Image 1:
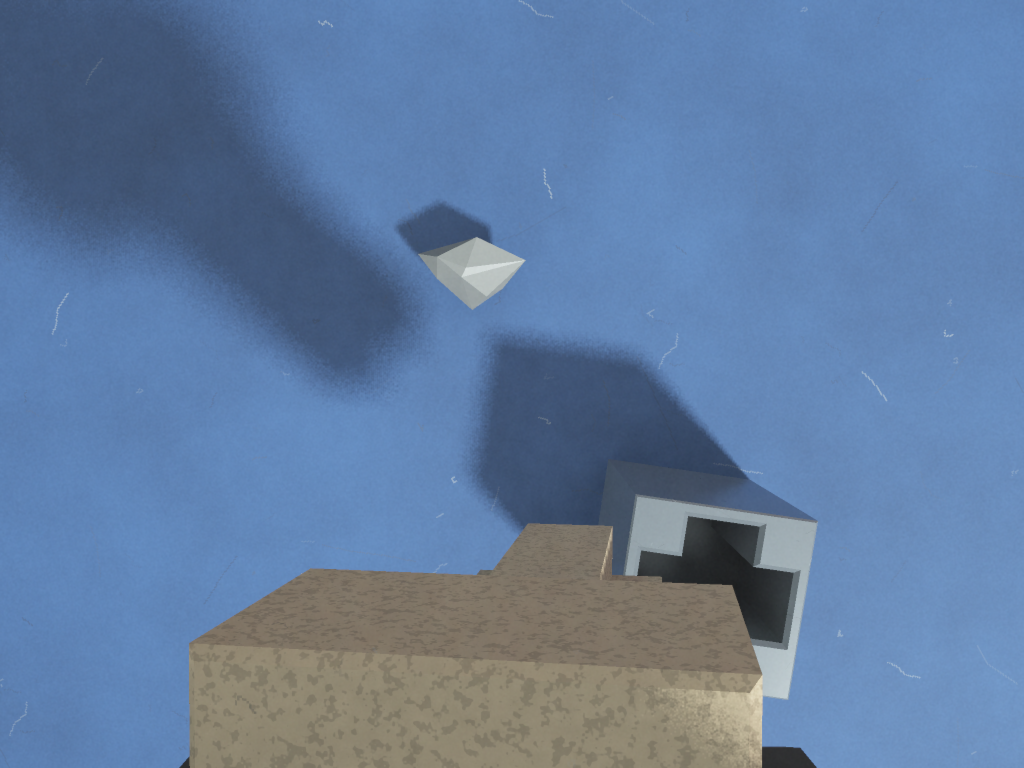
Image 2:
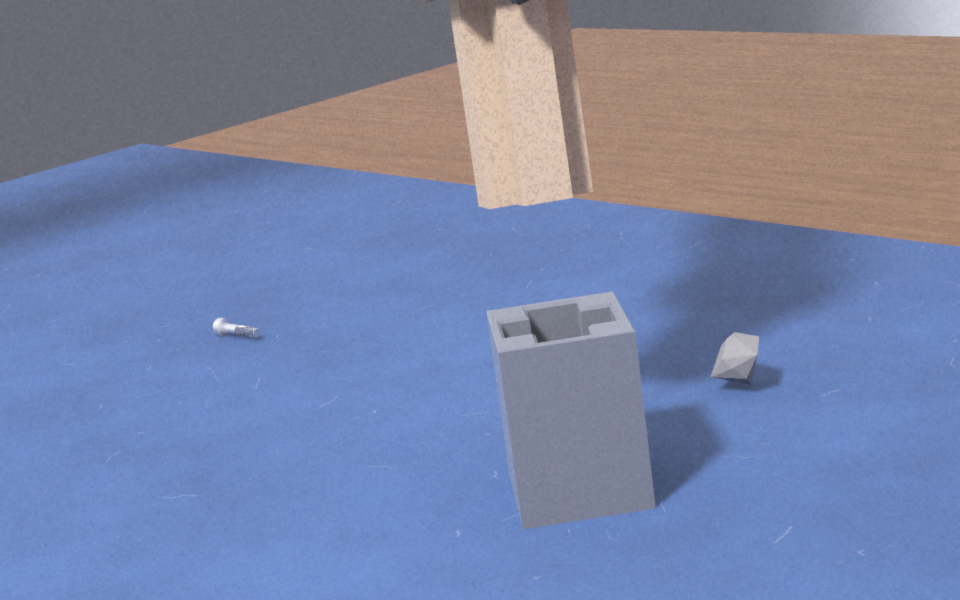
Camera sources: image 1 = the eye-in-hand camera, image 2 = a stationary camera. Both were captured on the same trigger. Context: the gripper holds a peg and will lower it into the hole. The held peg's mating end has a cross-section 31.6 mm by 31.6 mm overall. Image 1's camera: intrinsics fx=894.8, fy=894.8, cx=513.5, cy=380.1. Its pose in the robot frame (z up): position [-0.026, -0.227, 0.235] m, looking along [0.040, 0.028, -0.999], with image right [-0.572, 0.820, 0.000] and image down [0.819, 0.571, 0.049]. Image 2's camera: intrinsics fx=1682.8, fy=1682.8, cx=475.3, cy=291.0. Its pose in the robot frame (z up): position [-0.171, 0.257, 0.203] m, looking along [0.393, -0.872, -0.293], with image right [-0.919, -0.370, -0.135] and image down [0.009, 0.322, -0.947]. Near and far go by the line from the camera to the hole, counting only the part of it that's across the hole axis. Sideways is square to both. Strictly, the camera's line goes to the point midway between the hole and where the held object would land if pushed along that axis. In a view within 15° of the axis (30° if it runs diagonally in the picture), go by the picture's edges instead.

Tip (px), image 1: [569, 615]
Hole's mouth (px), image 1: [712, 598]
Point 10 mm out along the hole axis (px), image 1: [724, 613]
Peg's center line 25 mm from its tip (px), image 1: [553, 663]
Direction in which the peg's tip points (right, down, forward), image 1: [0.15, -0.03, 0.99]
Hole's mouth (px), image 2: [558, 320]
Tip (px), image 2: [535, 198]
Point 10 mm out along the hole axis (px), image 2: [553, 286]
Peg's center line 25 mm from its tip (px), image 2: [523, 114]
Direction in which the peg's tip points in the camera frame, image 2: [0.15, 0.98, 0.14]
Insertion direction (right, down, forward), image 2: [0.13, 0.95, 0.29]
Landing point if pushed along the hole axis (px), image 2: [547, 288]
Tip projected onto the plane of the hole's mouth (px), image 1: [561, 572]
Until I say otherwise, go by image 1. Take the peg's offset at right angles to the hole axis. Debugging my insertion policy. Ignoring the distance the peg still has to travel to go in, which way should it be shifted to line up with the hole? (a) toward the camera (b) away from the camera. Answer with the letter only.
b
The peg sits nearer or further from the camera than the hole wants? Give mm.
Nearer, 18.5 mm.
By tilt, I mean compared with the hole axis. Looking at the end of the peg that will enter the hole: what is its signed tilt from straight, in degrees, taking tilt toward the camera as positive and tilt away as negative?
-5°
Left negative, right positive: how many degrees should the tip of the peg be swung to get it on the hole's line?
-7°
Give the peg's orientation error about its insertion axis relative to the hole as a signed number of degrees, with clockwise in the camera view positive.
-8°
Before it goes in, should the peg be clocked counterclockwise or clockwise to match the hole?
clockwise
